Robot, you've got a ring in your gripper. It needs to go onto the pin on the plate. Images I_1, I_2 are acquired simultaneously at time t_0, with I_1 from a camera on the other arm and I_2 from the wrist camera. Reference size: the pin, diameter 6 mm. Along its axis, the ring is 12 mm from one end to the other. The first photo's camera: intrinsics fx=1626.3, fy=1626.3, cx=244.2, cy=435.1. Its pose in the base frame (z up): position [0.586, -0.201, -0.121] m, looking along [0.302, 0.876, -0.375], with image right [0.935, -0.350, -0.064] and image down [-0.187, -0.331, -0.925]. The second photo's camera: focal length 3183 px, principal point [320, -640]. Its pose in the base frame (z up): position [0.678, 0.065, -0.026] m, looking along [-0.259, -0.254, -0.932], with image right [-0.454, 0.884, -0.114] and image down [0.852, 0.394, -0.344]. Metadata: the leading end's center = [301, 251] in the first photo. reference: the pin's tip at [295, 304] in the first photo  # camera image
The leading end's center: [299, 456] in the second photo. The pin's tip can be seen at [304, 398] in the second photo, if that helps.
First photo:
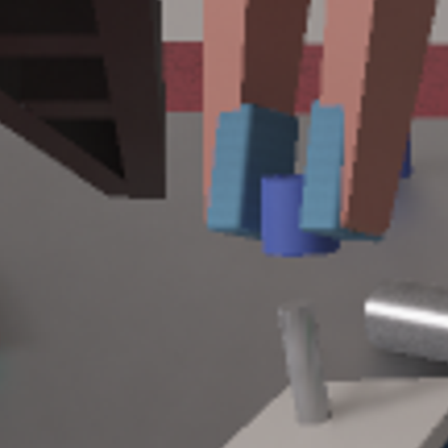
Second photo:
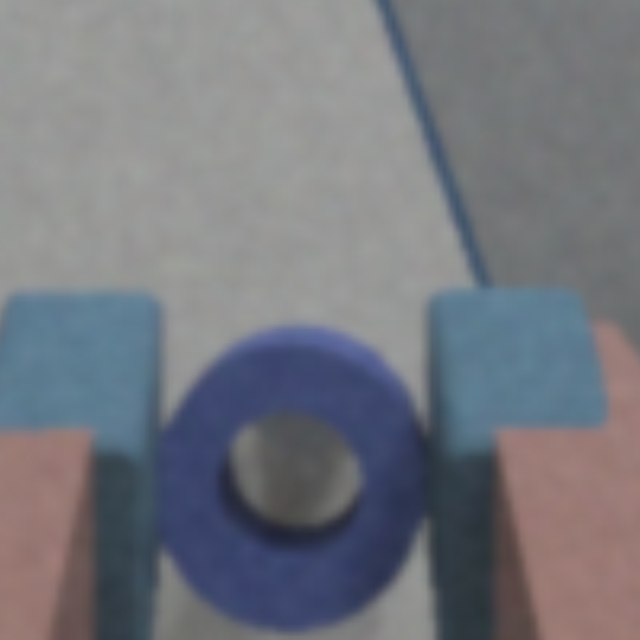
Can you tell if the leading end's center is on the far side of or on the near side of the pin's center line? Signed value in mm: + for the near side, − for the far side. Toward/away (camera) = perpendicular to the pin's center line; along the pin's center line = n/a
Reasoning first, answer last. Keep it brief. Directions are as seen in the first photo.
Leading end at [301, 251], pin at [295, 304]
Gap along the axis ≈ 8.3 mm
Pushed straight on, it lands at [309, 298]
Its miss has a component of 3.7 px to the far side
Scale that way ≈ 1.51 px/mm
Offset = 3.7 / 1.51 = 2.5 mm
Answer: -2.5
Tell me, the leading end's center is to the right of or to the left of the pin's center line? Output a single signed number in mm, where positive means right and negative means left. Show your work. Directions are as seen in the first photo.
Leading end at [301, 251], pin at [295, 304]
Gap along the axis ≈ 8.3 mm
Pushed straight on, it lands at [309, 298]
Its miss has a component of 14.8 px right
Scale that way ≈ 5.93 px/mm
Offset = 14.8 / 5.93 = 2.5 mm
Answer: 2.5
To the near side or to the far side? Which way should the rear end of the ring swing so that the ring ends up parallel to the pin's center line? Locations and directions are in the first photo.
near side
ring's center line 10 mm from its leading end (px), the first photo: [299, 191]
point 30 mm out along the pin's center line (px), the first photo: [264, 128]
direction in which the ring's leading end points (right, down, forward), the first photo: [0.04, 0.97, 0.23]
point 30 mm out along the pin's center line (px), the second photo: [300, 343]
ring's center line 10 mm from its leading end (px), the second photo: [291, 480]
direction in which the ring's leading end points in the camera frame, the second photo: [0.03, 0.22, 0.97]
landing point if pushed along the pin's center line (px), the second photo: [300, 466]
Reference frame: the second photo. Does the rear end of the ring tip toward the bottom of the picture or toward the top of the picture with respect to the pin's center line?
down
